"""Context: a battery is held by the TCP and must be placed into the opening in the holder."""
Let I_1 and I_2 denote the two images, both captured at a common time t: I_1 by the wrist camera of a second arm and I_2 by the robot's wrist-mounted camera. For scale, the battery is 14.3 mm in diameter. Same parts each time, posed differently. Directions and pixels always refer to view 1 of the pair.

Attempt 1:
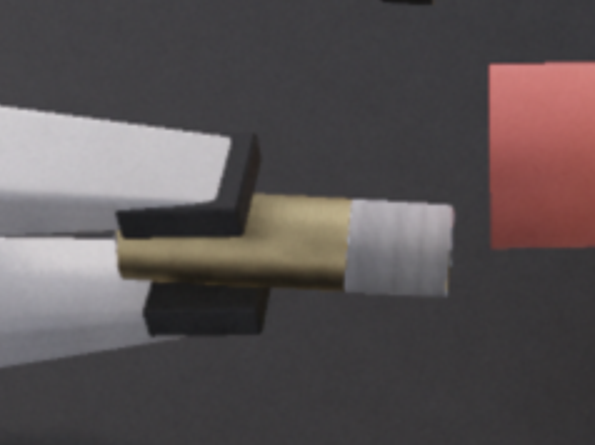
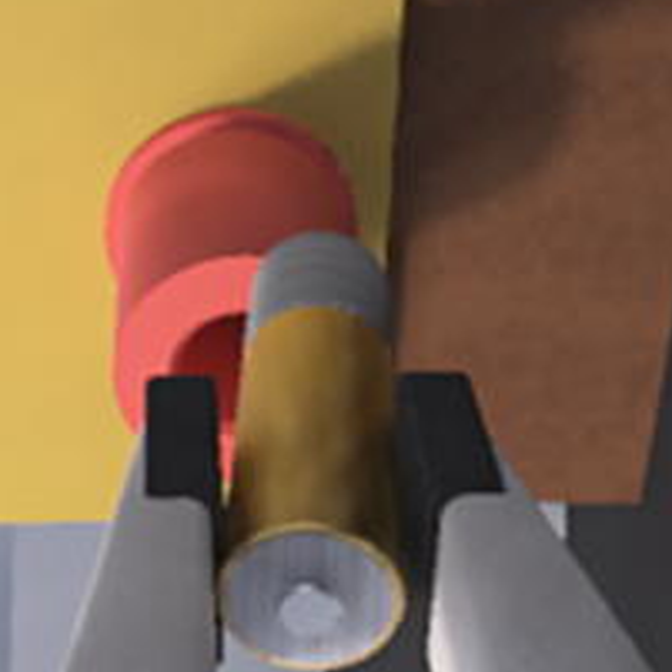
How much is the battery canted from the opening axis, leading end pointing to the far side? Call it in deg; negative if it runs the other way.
5
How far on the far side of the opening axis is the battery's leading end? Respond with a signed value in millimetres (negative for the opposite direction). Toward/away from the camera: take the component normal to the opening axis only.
-4.9
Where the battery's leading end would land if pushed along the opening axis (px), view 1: [491, 250]

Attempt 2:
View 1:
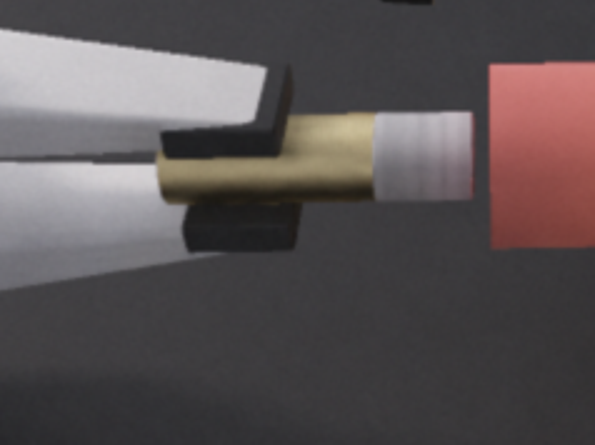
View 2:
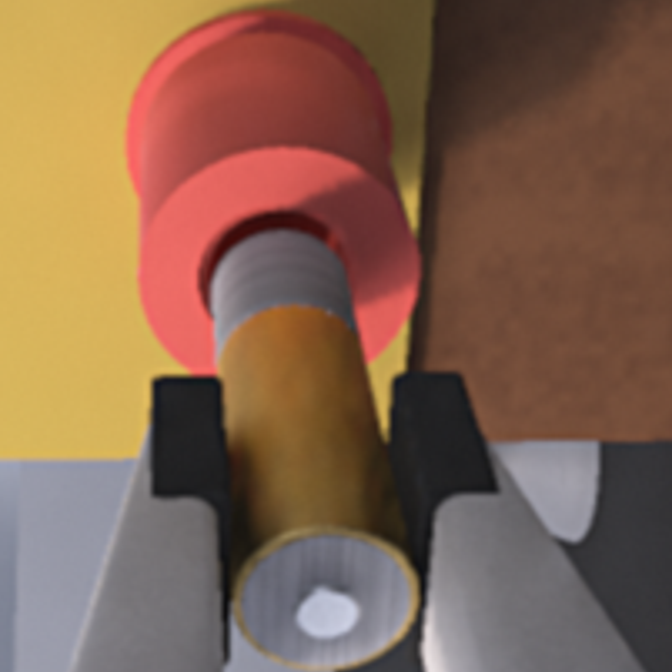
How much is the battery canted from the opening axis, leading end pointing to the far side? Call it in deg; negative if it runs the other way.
0
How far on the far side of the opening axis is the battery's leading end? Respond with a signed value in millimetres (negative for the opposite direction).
0.0
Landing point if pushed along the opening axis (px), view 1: [490, 156]
